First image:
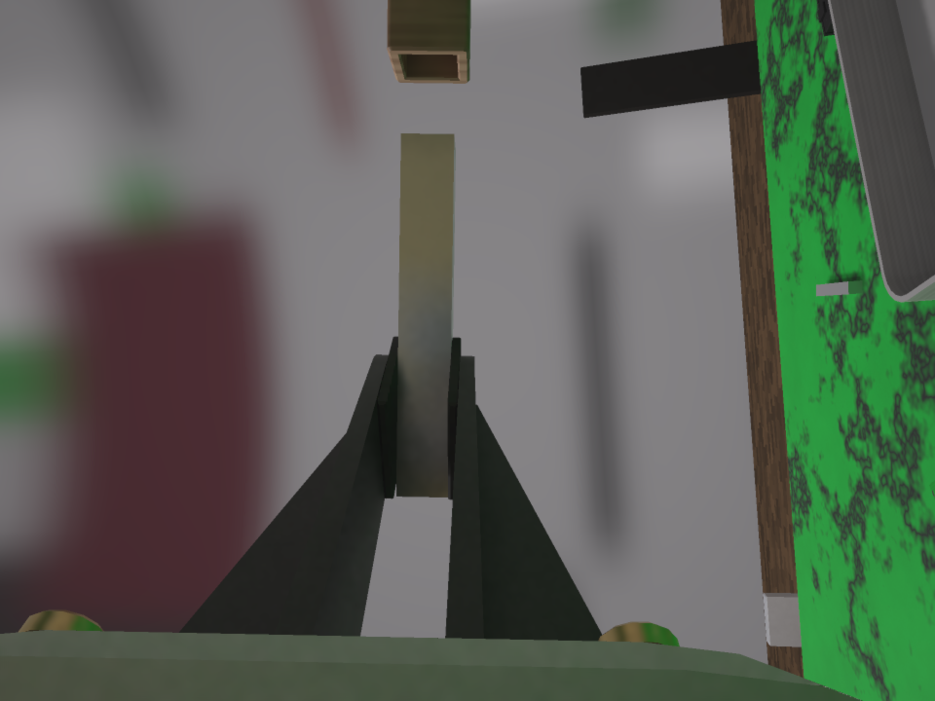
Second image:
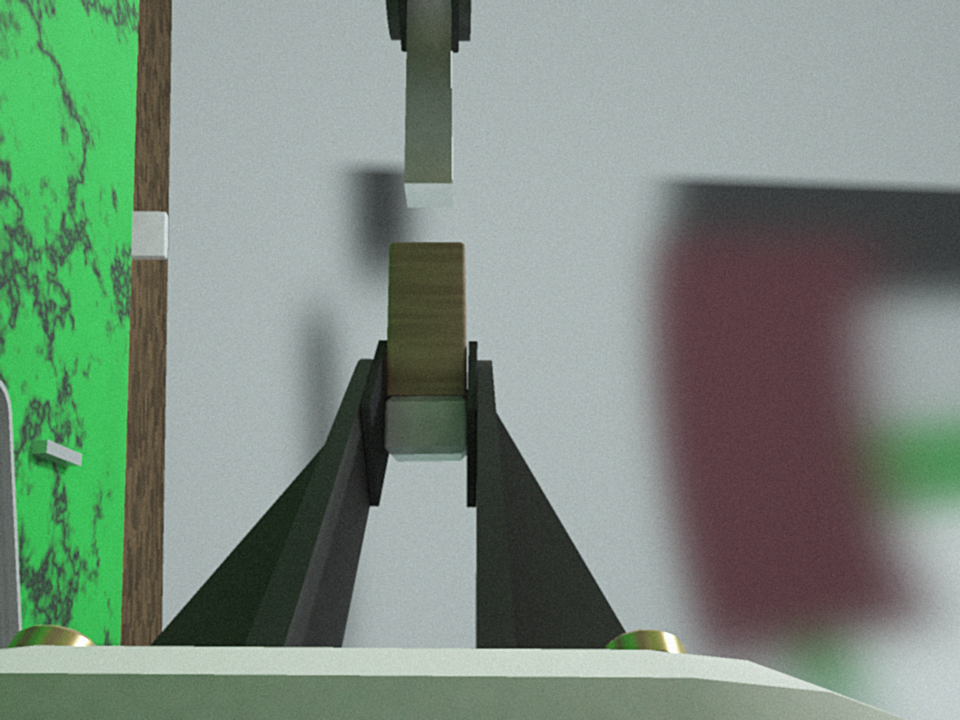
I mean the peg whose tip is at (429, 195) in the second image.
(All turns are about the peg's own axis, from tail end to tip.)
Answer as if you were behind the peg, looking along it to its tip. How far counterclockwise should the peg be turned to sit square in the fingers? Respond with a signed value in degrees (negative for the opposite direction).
0.0
